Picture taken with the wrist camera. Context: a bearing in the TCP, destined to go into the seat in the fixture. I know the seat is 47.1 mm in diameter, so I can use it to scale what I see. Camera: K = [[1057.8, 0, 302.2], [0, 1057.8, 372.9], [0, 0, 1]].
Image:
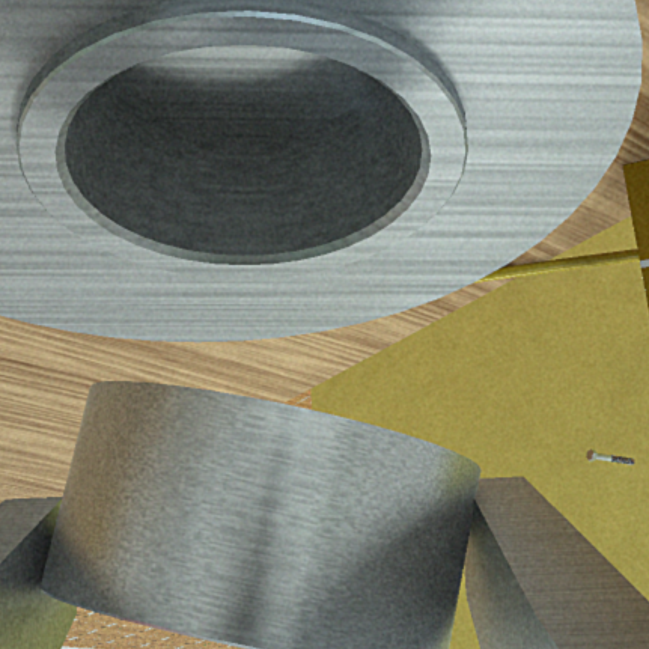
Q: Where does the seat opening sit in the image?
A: (245, 172)
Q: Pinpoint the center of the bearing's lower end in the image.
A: (284, 432)
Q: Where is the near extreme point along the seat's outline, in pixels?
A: (239, 51)
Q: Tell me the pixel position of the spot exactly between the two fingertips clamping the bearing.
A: (267, 543)
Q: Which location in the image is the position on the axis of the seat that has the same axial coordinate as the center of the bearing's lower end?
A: (247, 434)
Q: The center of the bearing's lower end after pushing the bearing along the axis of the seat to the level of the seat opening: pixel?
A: (278, 171)
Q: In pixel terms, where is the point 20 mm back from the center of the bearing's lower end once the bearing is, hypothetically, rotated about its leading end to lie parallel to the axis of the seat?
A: (289, 601)
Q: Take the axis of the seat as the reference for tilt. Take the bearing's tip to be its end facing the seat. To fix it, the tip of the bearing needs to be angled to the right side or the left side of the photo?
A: It needs to be angled to the left side.
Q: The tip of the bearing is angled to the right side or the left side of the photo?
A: It is angled to the right side.
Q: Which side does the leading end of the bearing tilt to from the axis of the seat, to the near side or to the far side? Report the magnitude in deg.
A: near side, 14°
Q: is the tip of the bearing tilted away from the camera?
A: no
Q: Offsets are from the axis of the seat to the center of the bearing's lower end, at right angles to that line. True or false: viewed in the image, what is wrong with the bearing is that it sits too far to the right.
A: True
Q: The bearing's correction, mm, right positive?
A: -4 mm
